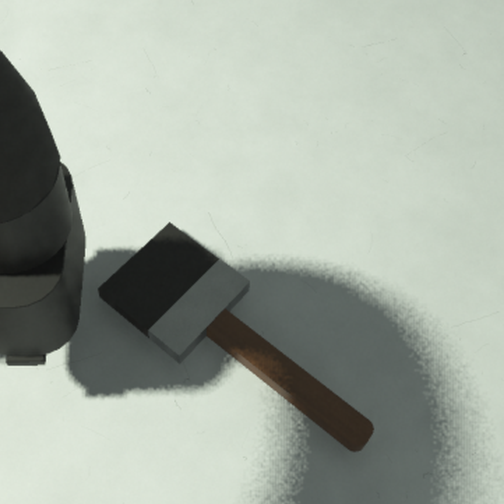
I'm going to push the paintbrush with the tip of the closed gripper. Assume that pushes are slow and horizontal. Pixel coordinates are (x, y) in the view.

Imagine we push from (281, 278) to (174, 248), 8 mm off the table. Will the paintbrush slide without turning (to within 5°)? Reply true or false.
false
